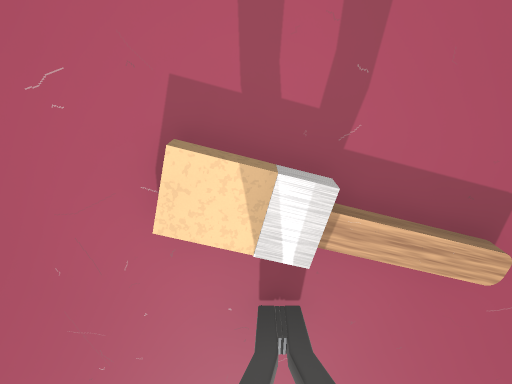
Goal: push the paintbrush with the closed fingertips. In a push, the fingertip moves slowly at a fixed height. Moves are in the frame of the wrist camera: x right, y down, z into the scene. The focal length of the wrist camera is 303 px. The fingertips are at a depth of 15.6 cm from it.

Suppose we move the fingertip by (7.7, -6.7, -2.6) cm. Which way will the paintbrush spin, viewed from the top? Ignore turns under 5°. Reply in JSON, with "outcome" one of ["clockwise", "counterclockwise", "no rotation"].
{"outcome": "counterclockwise"}
